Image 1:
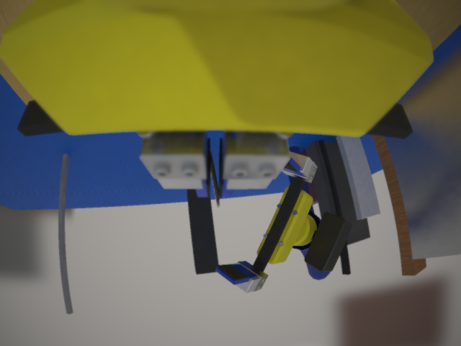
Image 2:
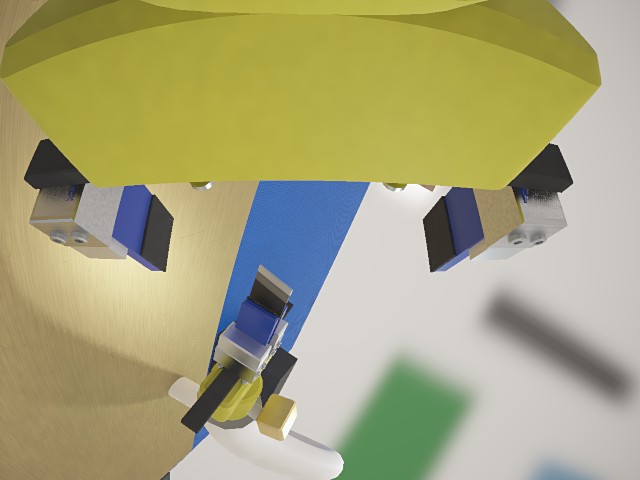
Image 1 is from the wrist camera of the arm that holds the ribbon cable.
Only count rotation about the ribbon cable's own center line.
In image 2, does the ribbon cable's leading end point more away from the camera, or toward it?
Toward

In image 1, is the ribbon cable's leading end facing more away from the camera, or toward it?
Away

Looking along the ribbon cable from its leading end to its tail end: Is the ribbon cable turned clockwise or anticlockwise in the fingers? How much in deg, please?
Clockwise, 11°
